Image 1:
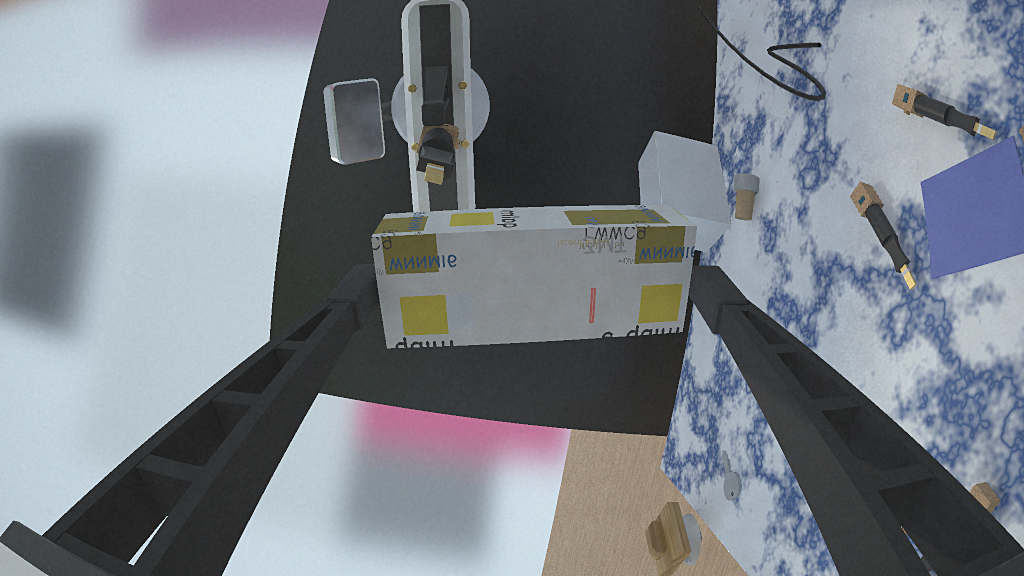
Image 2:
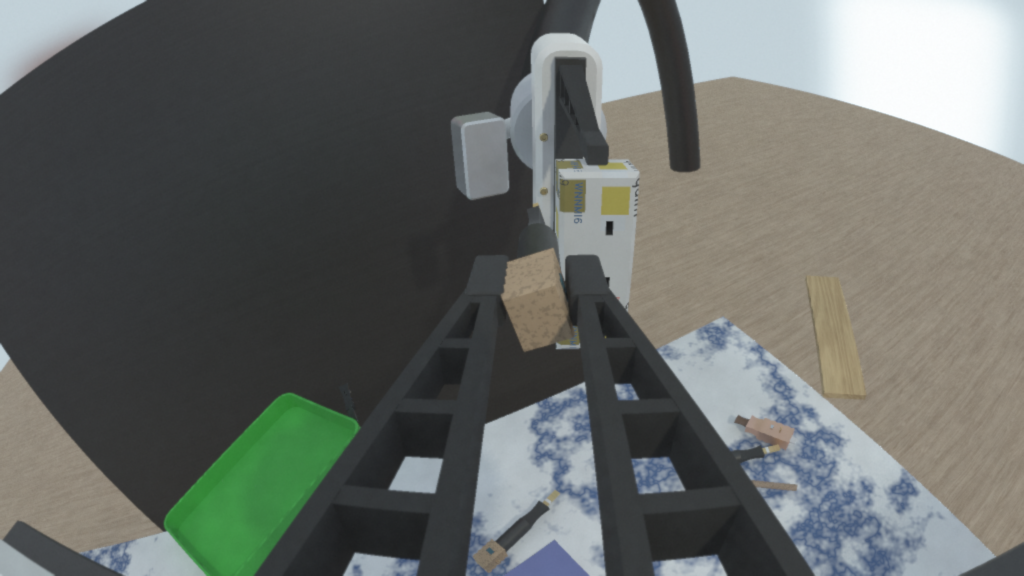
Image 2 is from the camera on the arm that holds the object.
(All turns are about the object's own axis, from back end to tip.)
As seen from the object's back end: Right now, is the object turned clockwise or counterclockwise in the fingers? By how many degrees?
counterclockwise, 18 degrees

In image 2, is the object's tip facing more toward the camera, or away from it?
away

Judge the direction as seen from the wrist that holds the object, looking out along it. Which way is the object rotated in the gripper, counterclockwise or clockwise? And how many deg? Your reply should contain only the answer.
counterclockwise, 18 degrees
